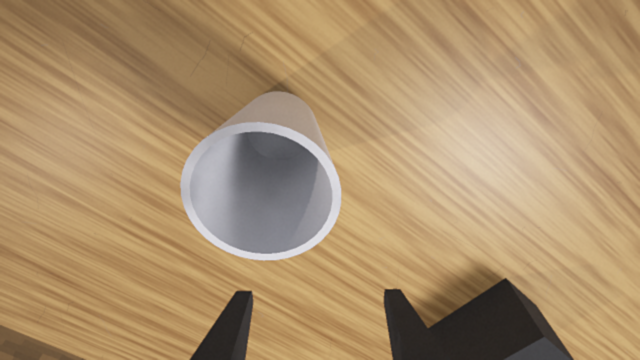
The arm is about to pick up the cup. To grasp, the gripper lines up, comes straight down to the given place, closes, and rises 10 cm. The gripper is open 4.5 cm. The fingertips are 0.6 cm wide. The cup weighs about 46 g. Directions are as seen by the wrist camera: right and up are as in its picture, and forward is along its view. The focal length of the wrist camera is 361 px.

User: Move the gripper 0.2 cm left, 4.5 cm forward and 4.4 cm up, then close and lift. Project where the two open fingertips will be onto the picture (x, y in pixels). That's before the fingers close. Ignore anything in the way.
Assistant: (266, 170) and (363, 169)

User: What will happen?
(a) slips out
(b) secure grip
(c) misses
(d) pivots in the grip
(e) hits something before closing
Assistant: b

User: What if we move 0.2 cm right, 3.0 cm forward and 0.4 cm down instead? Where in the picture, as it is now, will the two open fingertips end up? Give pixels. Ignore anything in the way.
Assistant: (270, 282) and (376, 281)

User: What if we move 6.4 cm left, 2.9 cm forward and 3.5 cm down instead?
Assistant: (112, 357) and (219, 356)
